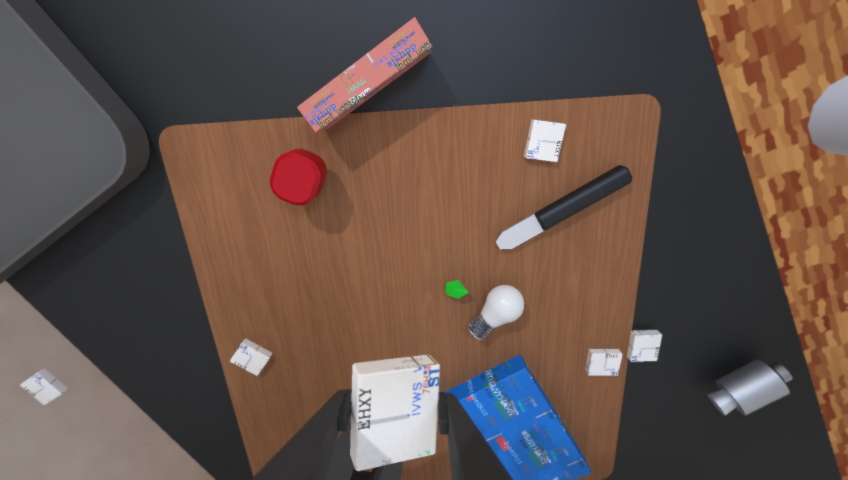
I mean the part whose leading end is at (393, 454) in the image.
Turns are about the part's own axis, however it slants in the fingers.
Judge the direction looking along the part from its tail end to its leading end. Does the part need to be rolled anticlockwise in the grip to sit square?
No
